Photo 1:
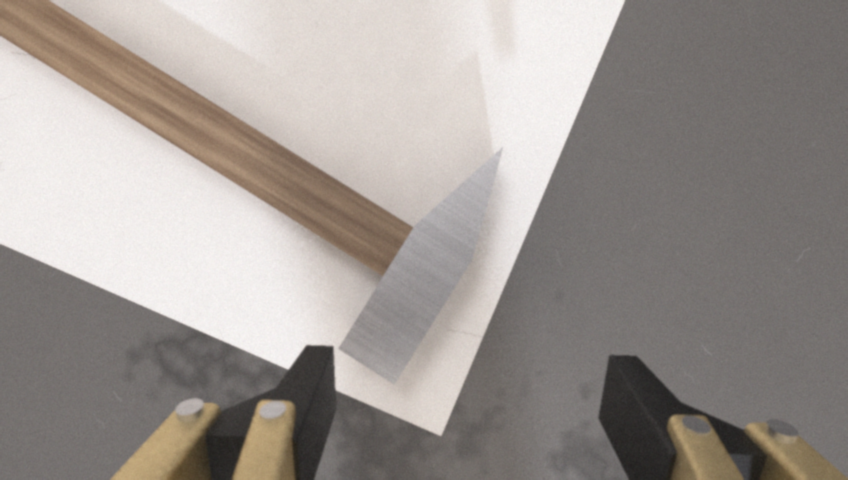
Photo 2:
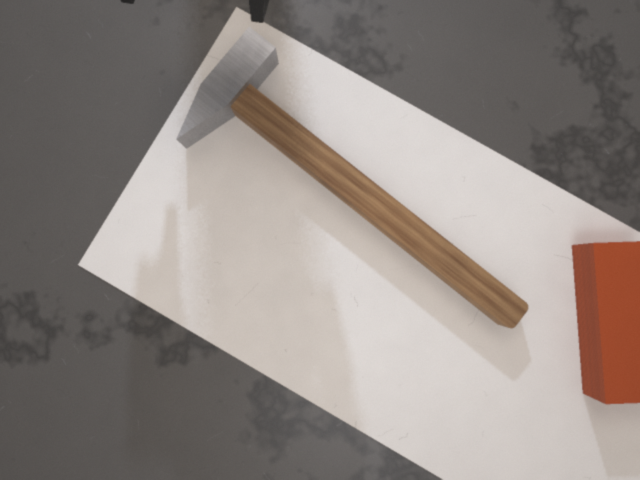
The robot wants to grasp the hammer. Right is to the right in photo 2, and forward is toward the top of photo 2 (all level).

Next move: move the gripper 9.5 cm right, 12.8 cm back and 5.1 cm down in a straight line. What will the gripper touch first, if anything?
The hammer
